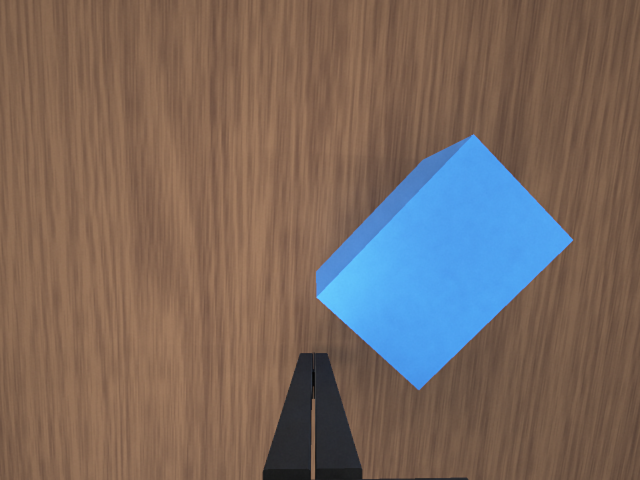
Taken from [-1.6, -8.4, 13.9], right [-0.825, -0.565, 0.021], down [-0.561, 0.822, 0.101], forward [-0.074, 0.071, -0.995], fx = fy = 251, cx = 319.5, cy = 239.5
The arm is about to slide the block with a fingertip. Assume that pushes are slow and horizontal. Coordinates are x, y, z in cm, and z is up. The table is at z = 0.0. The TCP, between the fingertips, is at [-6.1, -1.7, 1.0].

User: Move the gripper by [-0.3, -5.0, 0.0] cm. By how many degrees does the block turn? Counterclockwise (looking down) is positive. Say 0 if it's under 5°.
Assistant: 0
